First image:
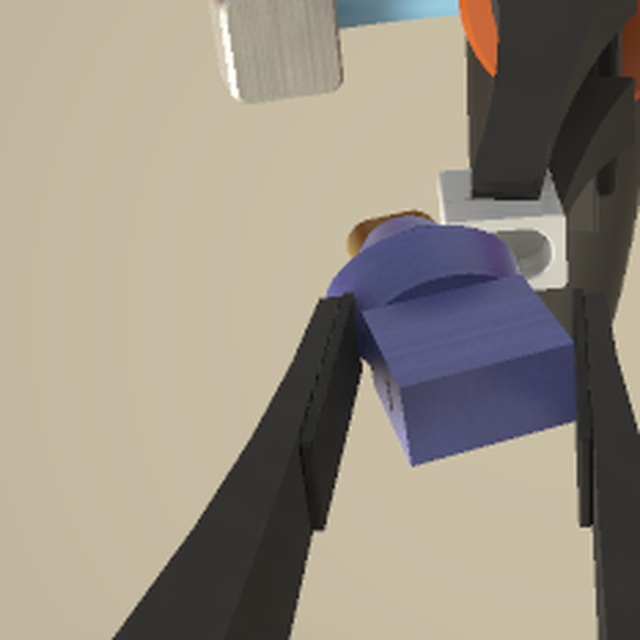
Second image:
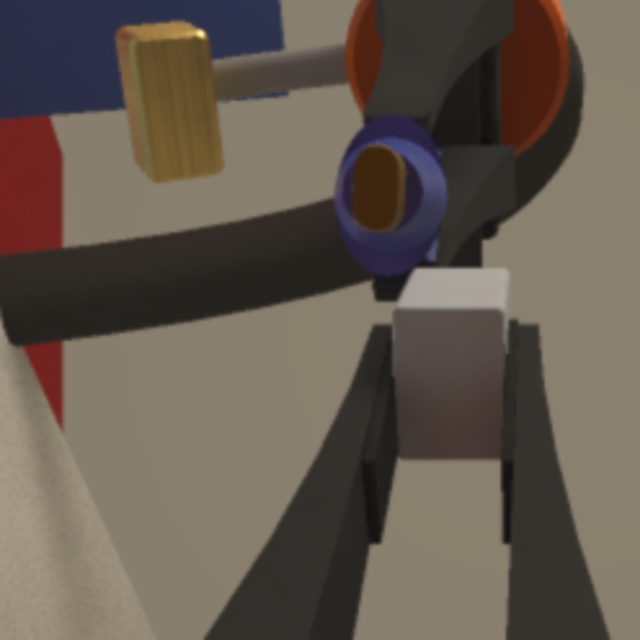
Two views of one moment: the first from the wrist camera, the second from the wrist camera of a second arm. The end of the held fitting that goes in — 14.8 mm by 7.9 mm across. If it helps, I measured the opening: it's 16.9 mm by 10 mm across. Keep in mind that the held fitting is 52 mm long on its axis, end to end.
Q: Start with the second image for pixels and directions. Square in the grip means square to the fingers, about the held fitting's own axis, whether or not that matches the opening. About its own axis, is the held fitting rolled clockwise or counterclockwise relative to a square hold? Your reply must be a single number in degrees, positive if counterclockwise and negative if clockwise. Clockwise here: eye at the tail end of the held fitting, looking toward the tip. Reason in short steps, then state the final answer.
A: Across its tip, its midline runs from [373, 229] to [377, 146]
Square in the fingers, that would run from [375, 229] to [375, 146]
So it's rolled about 3° counterclockwise
So: +3
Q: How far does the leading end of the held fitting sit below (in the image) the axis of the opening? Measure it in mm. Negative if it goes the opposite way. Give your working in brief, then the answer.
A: Tip at [375, 187], opening at [461, 337]
Gap along the axis ≈ 20.0 mm
Pushed straight in, it lands at [357, 207]
Its miss has a component of 129.9 px up in the image
Scale that way ≈ 6.38 px/mm
Offset = 129.9 / 6.38 = 20.4 mm
So: -20.4
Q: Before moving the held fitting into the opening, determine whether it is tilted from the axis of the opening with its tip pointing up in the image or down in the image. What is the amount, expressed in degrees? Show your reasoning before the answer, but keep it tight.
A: Tip at [375, 187]
50 mm back along its center line: [409, 205]
If it were straight, that would be at [408, 152]
The difference has a component of 52.1 px down in the image
At about 4.75 px/mm, that's 52.1 / 4.75 = 11.0 mm
Its tail end leans asin(11.0 / 50) = 13° that way, so its tip points up in the image
So: Up, 13 deg
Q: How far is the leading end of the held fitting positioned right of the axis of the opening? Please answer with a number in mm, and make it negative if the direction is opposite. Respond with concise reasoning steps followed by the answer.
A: Tip at [375, 187], opening at [461, 337]
Gap along the axis ≈ 20.0 mm
Pushed straight in, it lands at [357, 207]
Its miss has a component of 100.6 px left
Scale that way ≈ 6.54 px/mm
Offset = 100.6 / 6.54 = 15.4 mm
So: -15.4
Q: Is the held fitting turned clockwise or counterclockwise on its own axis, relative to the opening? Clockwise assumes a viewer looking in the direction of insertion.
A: Counterclockwise
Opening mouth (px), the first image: [507, 256]
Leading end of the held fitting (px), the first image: [391, 236]
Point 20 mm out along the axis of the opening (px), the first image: [519, 309]
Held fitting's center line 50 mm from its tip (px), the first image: [487, 395]
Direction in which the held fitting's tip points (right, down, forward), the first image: [-0.37, -0.46, 0.81]
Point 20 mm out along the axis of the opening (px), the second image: [469, 305]
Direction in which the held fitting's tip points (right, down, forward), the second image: [0.00, 0.04, -1.00]
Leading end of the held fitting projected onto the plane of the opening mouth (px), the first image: [388, 186]
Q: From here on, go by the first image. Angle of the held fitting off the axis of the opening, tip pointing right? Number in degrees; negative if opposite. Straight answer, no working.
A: -13
